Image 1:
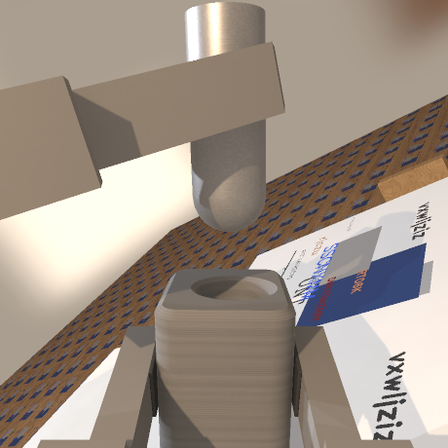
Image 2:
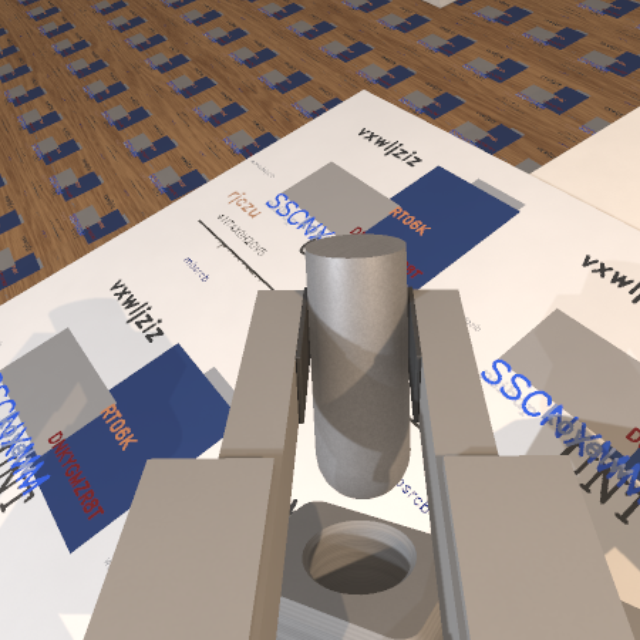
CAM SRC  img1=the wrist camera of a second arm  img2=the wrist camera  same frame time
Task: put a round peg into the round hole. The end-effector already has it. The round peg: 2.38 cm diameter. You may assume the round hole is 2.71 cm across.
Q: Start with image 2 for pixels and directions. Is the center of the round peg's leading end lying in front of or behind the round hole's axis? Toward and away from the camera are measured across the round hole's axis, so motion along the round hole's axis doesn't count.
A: in front
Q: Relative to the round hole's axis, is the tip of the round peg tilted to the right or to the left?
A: right
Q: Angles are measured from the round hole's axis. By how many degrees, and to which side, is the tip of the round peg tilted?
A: 1.8° to the right
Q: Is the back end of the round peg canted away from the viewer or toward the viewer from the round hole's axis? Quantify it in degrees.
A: 1.0° toward
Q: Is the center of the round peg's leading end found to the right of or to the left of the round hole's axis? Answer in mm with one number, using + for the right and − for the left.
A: +1.4
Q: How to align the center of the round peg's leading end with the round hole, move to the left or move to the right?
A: left
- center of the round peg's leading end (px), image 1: (230, 230)
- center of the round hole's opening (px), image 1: (234, 286)
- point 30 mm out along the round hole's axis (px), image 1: (234, 199)
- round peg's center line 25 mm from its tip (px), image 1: (228, 152)
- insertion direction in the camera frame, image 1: [0.00, 0.96, 0.29]
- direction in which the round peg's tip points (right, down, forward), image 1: [0.03, 0.96, 0.27]
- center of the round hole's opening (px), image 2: (359, 554)
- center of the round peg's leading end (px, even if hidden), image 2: (364, 490)
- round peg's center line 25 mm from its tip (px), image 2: (361, 399)
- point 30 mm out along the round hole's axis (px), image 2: (359, 449)
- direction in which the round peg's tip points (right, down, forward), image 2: [0.03, 0.98, 0.21]
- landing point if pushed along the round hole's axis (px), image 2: (364, 560)
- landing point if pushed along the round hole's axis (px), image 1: (229, 288)
